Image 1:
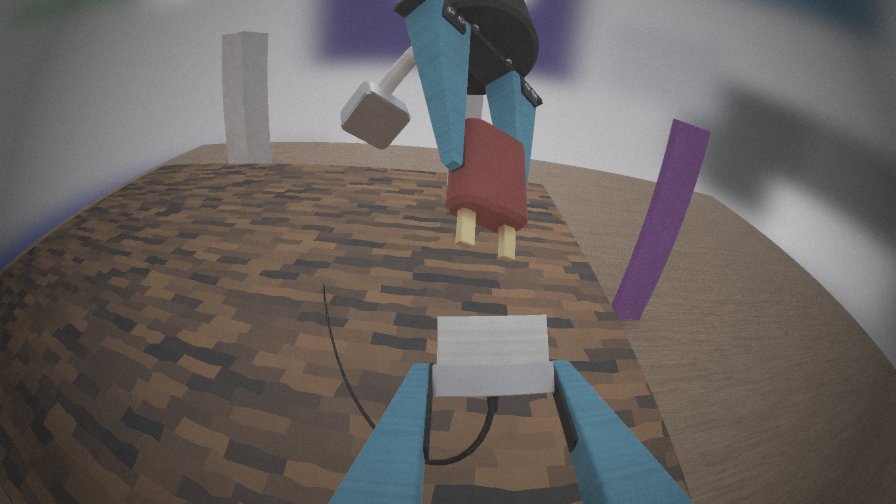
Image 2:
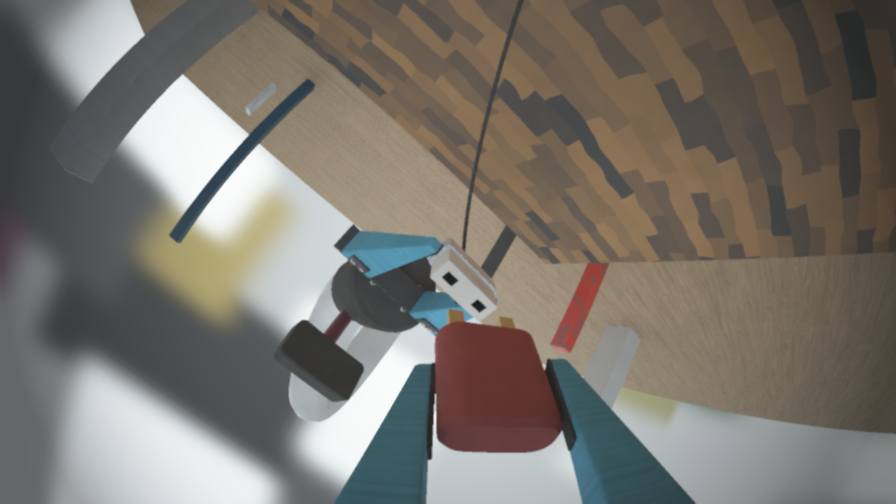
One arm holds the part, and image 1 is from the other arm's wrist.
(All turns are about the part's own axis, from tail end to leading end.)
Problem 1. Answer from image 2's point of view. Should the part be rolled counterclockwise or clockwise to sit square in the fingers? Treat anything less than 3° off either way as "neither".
counterclockwise
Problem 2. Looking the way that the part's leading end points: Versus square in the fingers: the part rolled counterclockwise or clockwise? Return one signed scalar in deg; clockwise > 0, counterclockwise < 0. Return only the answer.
14
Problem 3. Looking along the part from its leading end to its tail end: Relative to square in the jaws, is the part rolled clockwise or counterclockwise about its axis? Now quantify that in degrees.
counterclockwise, 14°
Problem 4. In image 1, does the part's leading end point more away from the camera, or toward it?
toward
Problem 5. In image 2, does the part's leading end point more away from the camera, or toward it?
away
